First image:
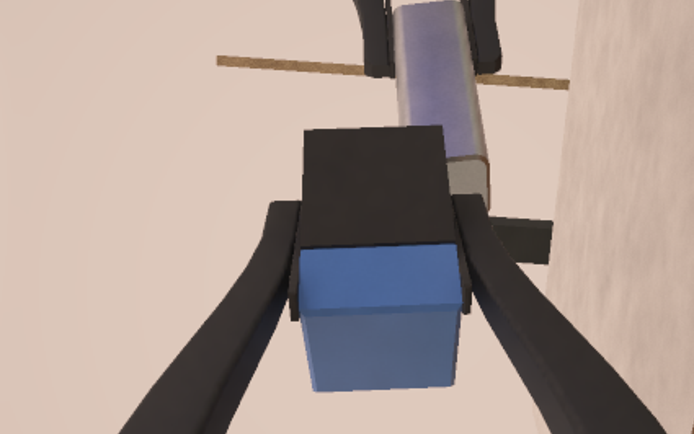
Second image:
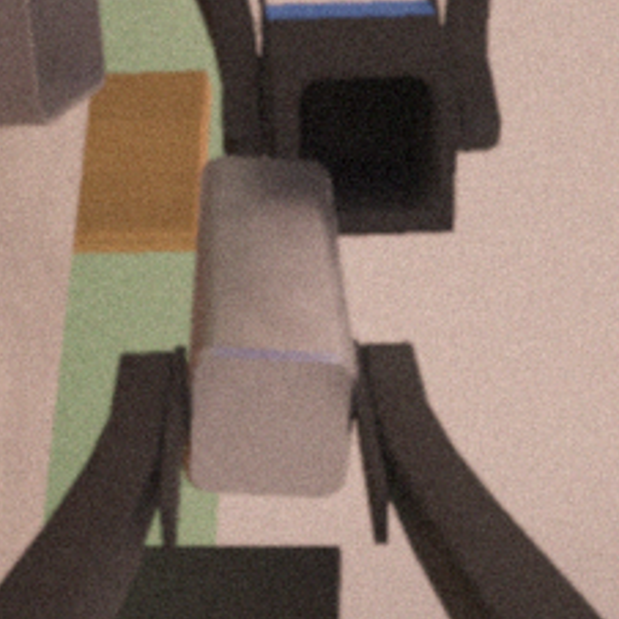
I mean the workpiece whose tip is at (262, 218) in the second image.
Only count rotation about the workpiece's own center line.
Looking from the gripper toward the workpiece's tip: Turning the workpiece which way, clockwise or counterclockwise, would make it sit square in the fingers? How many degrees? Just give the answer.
counterclockwise, 6 degrees

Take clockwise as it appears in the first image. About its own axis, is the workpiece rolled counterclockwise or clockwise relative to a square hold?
counterclockwise
